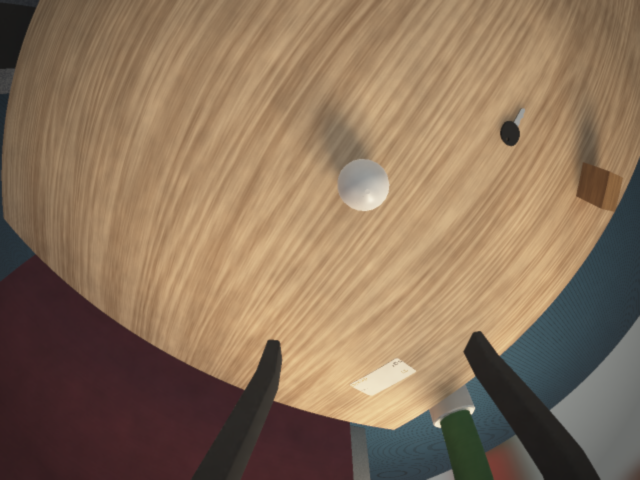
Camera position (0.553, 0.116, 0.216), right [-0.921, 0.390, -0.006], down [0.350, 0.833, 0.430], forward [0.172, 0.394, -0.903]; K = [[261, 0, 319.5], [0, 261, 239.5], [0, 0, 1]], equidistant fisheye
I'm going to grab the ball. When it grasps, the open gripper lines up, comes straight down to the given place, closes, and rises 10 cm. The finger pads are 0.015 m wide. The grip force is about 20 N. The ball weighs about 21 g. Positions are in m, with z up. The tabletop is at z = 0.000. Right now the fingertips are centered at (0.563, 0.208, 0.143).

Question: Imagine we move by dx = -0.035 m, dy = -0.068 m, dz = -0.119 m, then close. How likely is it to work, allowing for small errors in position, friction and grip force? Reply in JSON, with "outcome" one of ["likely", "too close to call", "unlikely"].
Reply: {"outcome": "unlikely"}
